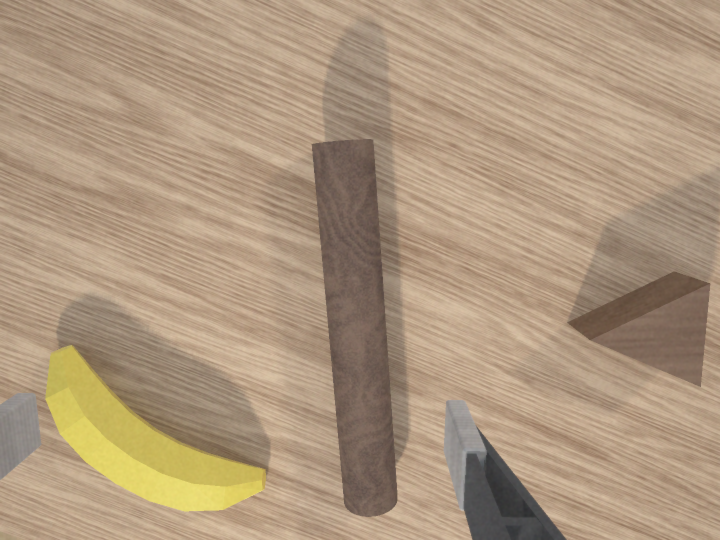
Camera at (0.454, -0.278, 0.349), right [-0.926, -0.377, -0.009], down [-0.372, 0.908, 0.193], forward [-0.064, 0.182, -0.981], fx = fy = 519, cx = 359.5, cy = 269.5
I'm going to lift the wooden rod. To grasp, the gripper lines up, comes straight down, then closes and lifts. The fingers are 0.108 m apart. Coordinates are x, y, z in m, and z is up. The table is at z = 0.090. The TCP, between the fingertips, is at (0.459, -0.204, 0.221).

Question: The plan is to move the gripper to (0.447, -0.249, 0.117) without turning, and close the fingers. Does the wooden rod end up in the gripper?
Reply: No

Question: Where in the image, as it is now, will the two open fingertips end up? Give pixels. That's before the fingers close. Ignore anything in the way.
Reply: (234, 234) and (474, 238)
